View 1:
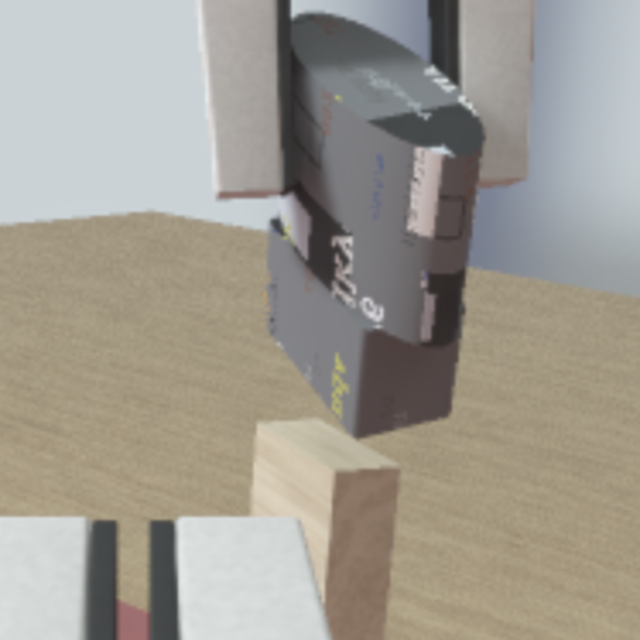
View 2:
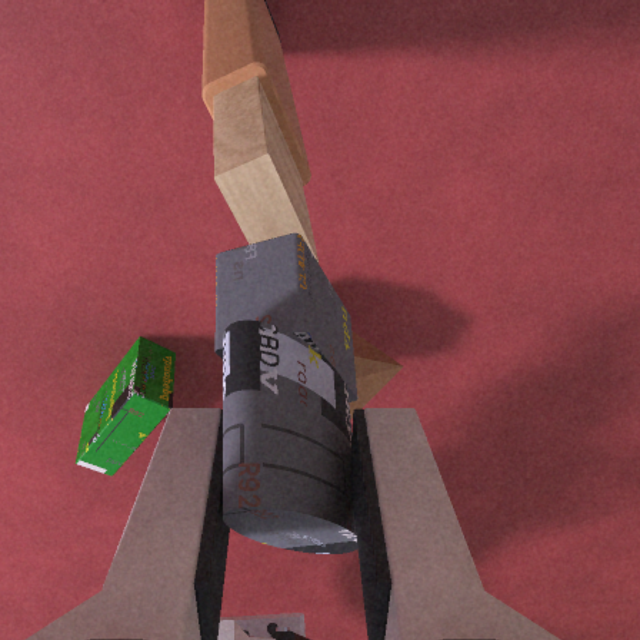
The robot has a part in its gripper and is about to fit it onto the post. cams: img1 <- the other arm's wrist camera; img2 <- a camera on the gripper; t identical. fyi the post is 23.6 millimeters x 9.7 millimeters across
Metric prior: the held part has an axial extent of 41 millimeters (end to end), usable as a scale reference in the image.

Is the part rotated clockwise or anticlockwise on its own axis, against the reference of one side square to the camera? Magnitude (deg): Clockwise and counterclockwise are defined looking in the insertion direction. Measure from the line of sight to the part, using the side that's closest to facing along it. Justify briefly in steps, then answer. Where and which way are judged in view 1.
Across its leading end, its midline runs from (305, 380) to (400, 358)
Square to the camera, that would run from (300, 365) to (407, 373)
So it's rolled about 30° anticlockwise
So: Anticlockwise, 30°
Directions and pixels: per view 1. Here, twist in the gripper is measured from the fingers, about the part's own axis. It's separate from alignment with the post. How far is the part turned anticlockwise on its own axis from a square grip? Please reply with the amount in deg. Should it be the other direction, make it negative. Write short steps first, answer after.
Across its leading end, its midline runs from (305, 380) to (400, 358)
Square in the fingers, that would run from (300, 369) to (406, 369)
So it's rolled about 21° anticlockwise
So: 21
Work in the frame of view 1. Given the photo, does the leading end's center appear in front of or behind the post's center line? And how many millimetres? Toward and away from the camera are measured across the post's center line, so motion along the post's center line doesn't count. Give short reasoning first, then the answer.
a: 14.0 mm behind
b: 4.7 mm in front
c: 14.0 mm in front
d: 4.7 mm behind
View 1: leading end at (353, 369), post at (325, 443)
View 2: leading end at (288, 287), post at (270, 224)
Let g be the gap along the axis, d the offset away from view 1's camera, and s the offset to the right in view 1
s ≈ 2.9 mm
In view 1 it looks 9.9 mm out along the axis: 0.96 g + 0.27 d = 9.9
In view 2 it looks 10.4 mm out along the axis: 0.51 g - 0.84 d + 0.17 s = 10.4
Solving: g = 11.6 mm, d = -4.7 mm
So: b
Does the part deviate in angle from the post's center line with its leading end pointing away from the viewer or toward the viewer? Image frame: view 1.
Away
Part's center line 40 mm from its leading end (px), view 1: (379, 82)
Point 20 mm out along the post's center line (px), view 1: (337, 297)
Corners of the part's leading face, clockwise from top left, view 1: (261, 325), (353, 304), (453, 417), (354, 442)
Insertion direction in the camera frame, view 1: [-0.04, 0.96, 0.29]
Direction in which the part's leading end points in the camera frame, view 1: [0.01, 0.78, 0.63]
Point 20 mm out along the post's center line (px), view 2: (278, 294)
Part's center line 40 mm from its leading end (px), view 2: (300, 531)
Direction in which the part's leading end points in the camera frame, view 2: [-0.04, -0.92, 0.40]
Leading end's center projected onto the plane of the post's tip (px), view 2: (283, 249)
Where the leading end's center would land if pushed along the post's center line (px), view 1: (346, 455)
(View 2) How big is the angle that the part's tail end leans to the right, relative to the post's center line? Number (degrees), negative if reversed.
-4
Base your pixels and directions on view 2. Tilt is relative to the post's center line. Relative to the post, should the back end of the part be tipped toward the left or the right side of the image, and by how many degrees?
Toward the right side, 4 degrees
